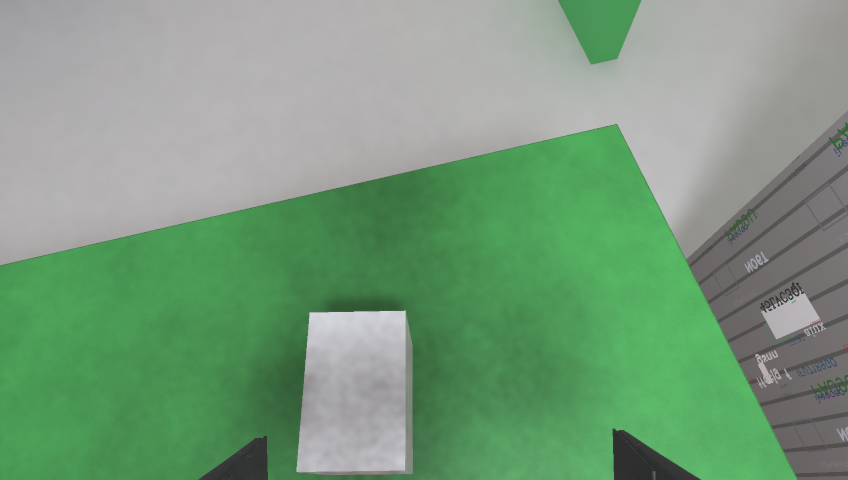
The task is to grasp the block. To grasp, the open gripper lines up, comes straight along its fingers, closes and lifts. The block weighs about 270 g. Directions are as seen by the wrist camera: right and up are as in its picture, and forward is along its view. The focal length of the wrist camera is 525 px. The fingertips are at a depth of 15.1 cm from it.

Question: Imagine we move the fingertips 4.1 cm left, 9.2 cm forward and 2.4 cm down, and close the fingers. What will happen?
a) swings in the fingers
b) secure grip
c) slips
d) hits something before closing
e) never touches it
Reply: e

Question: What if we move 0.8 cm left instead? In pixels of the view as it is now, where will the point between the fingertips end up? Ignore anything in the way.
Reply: [411, 462]
